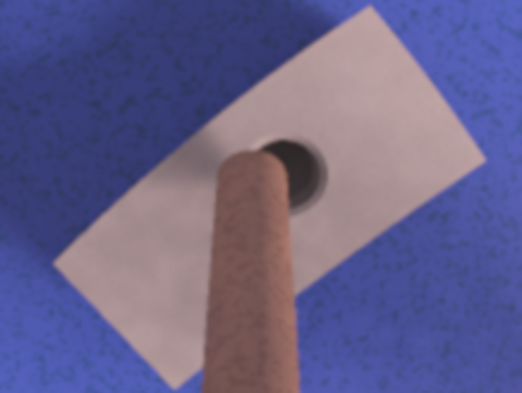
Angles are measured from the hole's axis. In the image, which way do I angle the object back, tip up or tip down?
Tip down
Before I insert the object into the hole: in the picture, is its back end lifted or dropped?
Dropped
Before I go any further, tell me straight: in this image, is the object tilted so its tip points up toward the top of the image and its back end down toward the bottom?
Yes
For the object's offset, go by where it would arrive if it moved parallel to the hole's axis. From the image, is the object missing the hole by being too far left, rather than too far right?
Yes
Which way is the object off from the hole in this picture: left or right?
left
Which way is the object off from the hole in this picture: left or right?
left
